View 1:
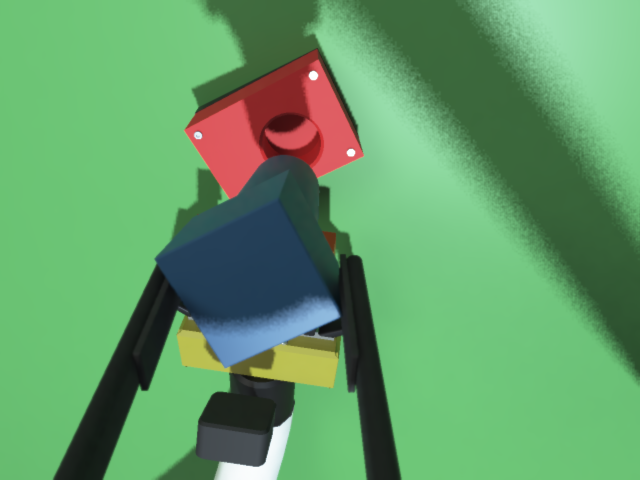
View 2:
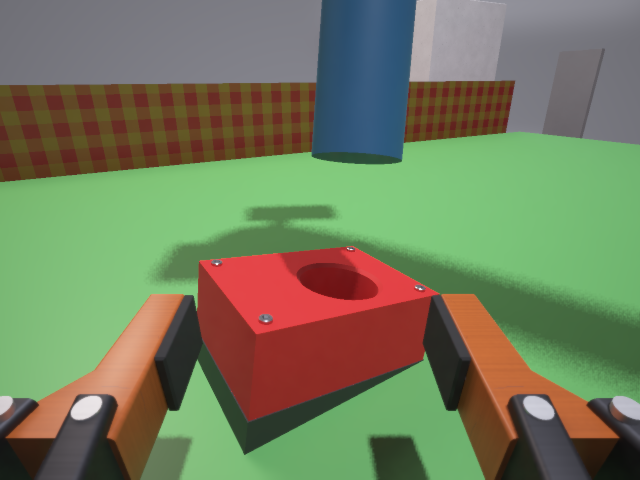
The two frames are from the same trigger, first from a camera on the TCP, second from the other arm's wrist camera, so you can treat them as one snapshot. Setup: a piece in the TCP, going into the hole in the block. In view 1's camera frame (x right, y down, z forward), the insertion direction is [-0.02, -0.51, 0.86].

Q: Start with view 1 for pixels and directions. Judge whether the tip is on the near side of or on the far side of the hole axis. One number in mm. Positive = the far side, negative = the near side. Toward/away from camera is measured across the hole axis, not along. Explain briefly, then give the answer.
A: View 1: tip at (284, 189), hole at (291, 144)
View 2: tip at (356, 158), hole at (339, 279)
Let g be the gap along the axis, d the offset away from view 1's camera, and s the offset to the right in view 1
s ≈ -1.5 mm
In view 1 it looks 20.5 mm out along the axis: 0.34 g + 0.94 d + 0.01 s = 20.5
In view 2 it looks 42.6 mm out along the axis: 0.92 g - 0.39 d + 0.05 s = 42.6
Solving: g = 48.2 mm, d = 4.4 mm
Answer: 4.4

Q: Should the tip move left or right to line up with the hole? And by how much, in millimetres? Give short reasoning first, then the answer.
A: Tip at (284, 189), hole at (291, 144)
Gap along the axis ≈ 48.3 mm
Pushed straight in, it lands at (288, 152)
Its miss has a component of 2.7 px left
Scale that way ≈ 1.85 px/mm
Offset = 2.7 / 1.85 = 1.5 mm
Answer: right, 1.5 mm

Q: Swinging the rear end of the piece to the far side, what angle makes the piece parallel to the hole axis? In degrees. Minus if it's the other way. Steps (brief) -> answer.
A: Tip at (284, 189)
50 mm back along its center line: (274, 219)
If it were straight, that would be at (279, 247)
The difference has a component of 25.0 px to the near side
At about 2.37 px/mm, that's 25.0 / 2.37 = 10.5 mm
Its rear end leans asin(10.5 / 50) = 12° that way, so its tip points to the far side
Answer: 12

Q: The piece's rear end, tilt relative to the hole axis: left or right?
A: left
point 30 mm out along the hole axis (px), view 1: (289, 165)
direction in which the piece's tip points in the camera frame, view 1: [0.01, -0.32, 0.95]
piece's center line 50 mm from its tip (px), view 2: (367, 9)
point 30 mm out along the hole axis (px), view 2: (351, 207)
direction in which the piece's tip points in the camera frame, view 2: [-0.07, 0.99, 0.09]
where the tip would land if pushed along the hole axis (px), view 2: (336, 283)
